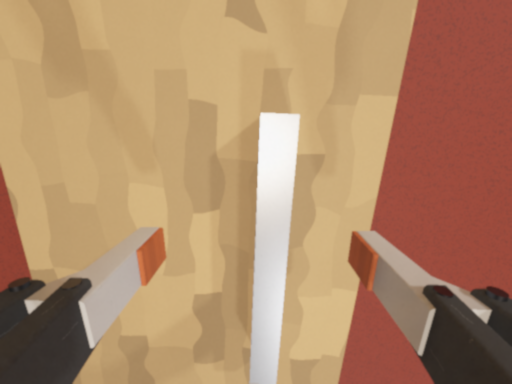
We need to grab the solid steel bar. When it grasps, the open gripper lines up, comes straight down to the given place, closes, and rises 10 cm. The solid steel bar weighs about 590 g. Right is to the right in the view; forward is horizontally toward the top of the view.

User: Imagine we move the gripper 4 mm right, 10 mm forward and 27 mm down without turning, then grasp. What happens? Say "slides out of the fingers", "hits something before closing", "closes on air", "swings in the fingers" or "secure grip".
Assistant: secure grip

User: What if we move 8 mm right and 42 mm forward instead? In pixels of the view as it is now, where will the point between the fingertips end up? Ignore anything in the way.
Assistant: (274, 159)

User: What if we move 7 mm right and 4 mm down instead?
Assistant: (270, 240)

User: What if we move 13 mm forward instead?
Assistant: (257, 220)

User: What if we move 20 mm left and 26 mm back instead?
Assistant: (219, 288)

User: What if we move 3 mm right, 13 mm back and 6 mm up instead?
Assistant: (263, 274)

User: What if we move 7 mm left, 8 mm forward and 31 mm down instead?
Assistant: (246, 207)
